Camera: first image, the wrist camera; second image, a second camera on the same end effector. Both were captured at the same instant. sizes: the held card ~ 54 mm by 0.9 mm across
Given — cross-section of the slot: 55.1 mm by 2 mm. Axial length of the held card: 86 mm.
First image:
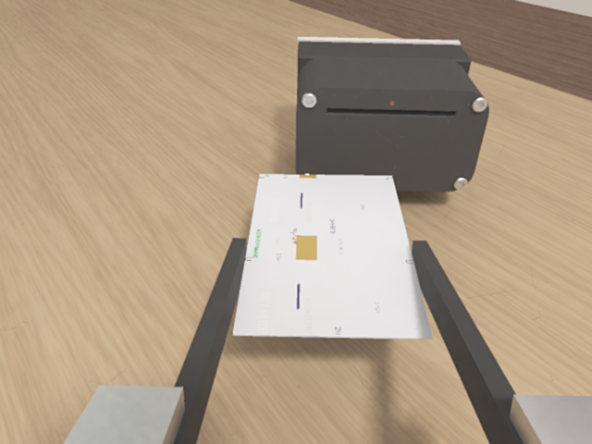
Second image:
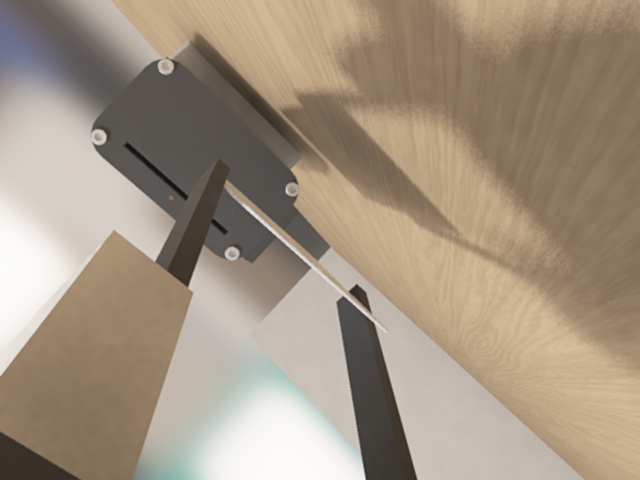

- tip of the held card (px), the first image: [325, 175]
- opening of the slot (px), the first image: [390, 112]
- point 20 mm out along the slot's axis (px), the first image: [397, 133]
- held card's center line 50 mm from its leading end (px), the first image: [328, 252]
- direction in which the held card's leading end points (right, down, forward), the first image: [0.03, -0.58, 0.81]
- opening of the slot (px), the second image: [178, 190]
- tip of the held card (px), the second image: [262, 213]
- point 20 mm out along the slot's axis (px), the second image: [178, 196]
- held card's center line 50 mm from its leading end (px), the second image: [286, 238]
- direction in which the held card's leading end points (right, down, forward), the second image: [-0.25, -0.20, 0.95]
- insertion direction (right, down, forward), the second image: [-0.25, -0.20, 0.95]
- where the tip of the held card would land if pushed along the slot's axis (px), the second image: [254, 204]
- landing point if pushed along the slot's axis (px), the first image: [324, 147]
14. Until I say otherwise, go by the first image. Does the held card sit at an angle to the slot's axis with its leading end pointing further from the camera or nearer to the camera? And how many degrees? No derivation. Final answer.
0°
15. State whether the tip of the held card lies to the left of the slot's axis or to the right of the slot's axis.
left
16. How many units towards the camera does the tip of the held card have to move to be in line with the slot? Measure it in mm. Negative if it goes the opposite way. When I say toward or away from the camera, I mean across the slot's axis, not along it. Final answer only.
+10
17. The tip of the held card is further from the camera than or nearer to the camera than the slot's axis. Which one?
further
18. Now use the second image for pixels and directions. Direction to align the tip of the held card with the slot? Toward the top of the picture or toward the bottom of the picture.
up
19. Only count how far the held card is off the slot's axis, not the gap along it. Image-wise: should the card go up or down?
Up
